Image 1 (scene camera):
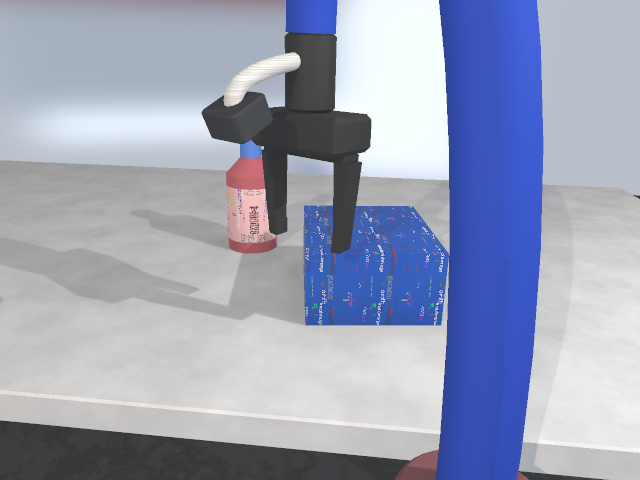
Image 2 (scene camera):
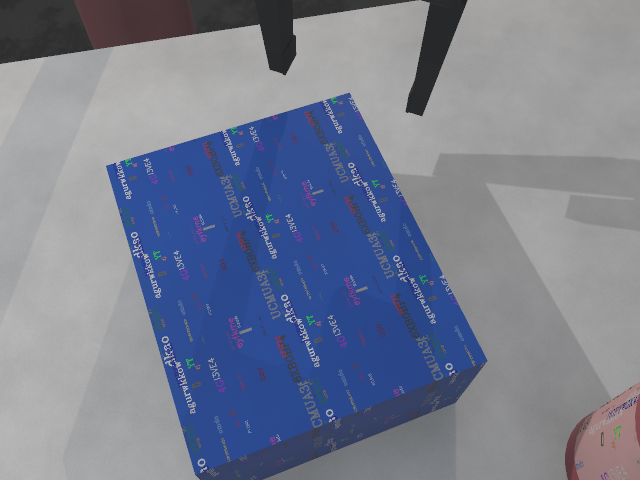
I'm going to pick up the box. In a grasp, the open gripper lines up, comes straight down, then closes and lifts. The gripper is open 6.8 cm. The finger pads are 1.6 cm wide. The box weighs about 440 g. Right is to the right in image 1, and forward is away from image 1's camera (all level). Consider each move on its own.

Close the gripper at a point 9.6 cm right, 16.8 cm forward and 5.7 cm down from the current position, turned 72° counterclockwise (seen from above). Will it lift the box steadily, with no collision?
No.

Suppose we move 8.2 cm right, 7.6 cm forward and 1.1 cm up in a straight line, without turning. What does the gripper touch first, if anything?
Nothing

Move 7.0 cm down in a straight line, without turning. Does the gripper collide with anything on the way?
No.
